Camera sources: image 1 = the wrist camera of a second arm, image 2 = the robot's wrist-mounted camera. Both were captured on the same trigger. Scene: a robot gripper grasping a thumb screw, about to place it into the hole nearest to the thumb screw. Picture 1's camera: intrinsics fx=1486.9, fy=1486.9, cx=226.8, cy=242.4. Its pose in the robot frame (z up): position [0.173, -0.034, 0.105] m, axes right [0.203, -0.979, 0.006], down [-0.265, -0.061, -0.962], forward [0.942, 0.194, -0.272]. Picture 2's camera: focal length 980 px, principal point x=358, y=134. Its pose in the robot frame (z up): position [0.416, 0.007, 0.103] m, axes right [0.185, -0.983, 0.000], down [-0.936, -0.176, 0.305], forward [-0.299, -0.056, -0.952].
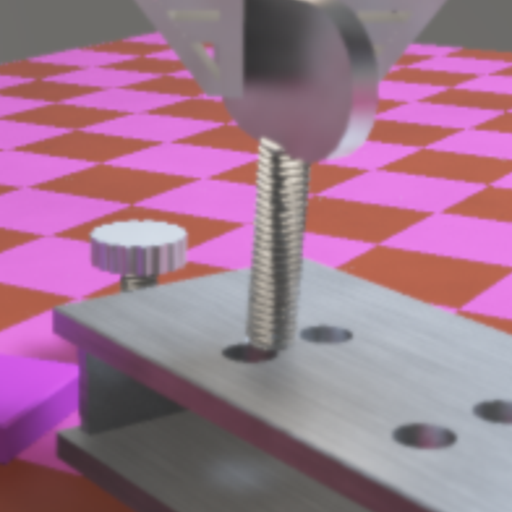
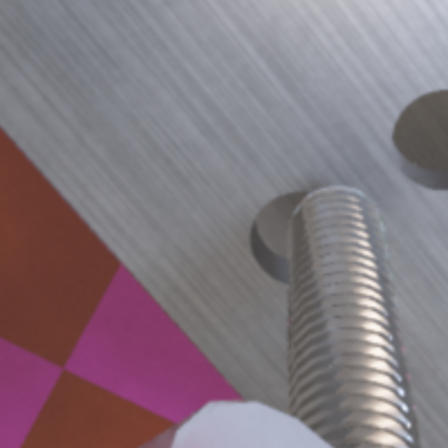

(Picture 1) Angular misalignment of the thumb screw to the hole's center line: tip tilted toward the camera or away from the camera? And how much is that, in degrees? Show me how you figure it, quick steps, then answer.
If it were straight, the thumb screw would be seen about 70° from end-on
It's seen about 63° from end-on
Its back end leans 70 - 63 = 7° toward the camera, so its tip points away from the camera
=> away, 7°

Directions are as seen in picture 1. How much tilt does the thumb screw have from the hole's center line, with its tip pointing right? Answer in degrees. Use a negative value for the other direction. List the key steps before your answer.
Tip at x=270, y=339
50 mm back along its center line: x=296, y=20
If it were straight, that would be at x=274, y=10
The difference has a component of 21.1 px right
At about 7.07 px/mm, that's 21.1 / 7.07 = 3.0 mm
Its back end leans asin(3.0 / 50) = 3° that way, so its tip points left
=> -3

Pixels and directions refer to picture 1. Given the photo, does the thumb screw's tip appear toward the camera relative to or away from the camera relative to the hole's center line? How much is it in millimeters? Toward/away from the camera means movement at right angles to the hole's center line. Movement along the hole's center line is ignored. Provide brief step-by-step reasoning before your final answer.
Picture 1: tip at x=270, y=339, hole at x=250, y=352
Picture 2: tip at x=336, y=226, hole at x=301, y=239
Let g be the gap along the axis, d the offset away from picture 1's camera, and s the offset to the right in picture 1
s ≈ 3.0 mm
In picture 1 it looks 2.1 mm out along the axis: 0.94 g + 0.34 d = 2.1
In picture 2 it looks -1.4 mm out along the axis: 0.41 g - 0.9 d - 0.12 s = -1.4
Solving: g = 1.6 mm, d = 1.9 mm
=> away, 1.9 mm

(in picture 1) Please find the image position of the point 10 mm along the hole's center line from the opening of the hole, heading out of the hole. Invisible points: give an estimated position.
x=251, y=290

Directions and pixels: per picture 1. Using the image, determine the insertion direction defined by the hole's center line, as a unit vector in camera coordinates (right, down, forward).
[-0.01, 0.96, 0.27]

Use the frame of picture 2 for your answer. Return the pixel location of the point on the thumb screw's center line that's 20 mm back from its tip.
x=348, y=387

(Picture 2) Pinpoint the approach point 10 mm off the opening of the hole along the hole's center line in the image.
x=293, y=294

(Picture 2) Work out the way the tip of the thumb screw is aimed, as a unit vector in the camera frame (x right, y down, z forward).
[-0.06, -0.42, 0.90]

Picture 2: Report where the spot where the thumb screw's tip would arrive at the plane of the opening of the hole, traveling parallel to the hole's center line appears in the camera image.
x=336, y=219

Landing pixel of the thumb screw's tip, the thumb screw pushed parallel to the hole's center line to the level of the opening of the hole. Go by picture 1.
x=269, y=348

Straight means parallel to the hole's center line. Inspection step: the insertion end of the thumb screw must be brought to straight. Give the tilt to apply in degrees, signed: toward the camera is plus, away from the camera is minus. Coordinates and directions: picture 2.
-7°
